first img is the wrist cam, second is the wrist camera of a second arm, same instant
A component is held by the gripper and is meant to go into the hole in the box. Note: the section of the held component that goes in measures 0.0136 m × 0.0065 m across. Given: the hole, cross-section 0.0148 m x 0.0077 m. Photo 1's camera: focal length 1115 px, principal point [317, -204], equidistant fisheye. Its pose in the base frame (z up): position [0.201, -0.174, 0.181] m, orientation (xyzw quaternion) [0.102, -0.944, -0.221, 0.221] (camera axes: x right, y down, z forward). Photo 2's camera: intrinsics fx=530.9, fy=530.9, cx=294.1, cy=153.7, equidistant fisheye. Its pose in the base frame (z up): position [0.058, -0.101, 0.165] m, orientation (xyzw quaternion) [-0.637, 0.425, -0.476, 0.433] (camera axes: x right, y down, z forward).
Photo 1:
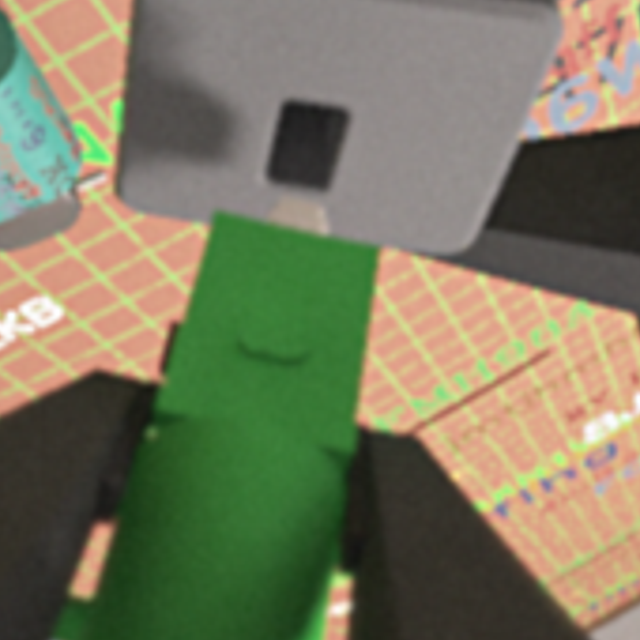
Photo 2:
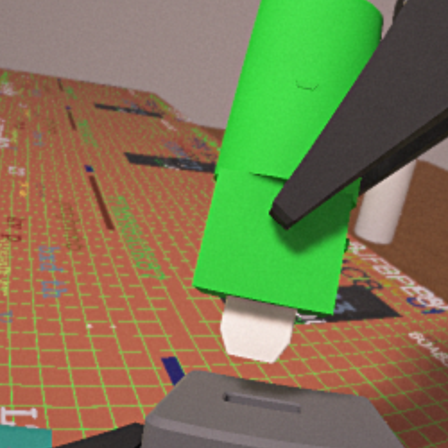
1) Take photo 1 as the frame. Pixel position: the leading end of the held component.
[295, 226]

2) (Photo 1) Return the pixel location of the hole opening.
[304, 148]

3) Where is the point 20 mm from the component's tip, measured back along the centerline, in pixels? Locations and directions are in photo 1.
[262, 374]

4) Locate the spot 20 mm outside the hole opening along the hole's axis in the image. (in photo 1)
[297, 293]

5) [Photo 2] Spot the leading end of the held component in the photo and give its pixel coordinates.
[250, 358]

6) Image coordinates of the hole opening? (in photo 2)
[262, 402]

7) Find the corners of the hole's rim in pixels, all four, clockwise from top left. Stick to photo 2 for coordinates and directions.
[227, 391], [299, 403], [301, 413], [223, 400]

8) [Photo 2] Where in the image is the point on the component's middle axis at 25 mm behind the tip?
[275, 235]

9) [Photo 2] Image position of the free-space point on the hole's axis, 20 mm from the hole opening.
[279, 303]

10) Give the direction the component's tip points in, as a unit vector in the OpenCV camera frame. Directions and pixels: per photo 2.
[-0.19, 0.92, -0.34]

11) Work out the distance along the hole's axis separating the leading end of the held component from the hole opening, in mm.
8.4

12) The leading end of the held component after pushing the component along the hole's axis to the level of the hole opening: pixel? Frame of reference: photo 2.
[243, 399]

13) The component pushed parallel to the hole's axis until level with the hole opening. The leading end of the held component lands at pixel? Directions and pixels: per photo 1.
[298, 169]

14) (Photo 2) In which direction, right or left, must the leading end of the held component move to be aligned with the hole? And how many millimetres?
3.8 mm right

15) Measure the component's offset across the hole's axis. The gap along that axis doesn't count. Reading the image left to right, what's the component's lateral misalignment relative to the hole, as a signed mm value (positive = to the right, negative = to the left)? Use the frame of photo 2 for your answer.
-3.8 mm

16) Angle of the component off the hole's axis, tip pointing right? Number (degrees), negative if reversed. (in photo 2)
-2

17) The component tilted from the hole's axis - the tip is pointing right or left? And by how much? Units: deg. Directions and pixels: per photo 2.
2 deg left

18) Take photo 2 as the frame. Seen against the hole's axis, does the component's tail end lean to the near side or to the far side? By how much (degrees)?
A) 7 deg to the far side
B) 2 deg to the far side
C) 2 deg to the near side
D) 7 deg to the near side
A

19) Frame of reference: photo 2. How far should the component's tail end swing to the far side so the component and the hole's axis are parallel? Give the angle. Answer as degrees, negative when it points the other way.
-7

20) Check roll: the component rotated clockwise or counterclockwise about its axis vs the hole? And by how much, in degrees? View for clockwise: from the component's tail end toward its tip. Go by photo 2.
1 deg counterclockwise

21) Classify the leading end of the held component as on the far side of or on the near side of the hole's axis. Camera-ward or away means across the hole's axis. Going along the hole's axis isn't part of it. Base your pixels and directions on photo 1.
far side

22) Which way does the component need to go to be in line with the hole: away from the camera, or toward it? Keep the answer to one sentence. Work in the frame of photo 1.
It needs to go toward the camera.
